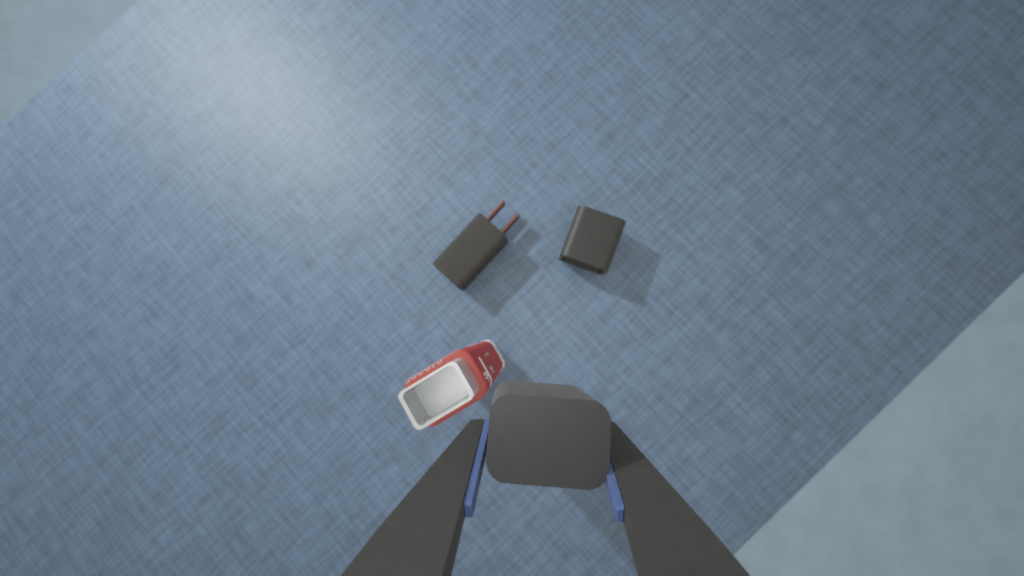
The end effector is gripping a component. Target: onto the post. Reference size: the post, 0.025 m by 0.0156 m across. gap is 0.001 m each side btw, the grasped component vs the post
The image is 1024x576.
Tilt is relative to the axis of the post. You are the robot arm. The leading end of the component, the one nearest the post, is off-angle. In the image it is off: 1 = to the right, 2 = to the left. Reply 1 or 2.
2
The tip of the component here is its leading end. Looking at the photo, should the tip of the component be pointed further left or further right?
It should be pointed further right.
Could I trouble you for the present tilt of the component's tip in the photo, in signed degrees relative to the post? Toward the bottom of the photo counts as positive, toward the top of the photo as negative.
+2°
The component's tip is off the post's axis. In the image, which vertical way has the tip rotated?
Down
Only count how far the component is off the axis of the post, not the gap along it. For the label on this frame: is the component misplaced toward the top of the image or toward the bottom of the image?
Bottom
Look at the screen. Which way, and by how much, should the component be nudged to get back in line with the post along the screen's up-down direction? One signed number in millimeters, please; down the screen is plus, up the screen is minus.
-5.0 mm
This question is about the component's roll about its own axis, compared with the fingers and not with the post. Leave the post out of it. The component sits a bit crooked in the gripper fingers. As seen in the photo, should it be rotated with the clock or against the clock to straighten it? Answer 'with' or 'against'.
against
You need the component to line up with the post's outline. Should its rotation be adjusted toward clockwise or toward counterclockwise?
It should be adjusted toward counterclockwise.
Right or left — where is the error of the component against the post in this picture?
Right
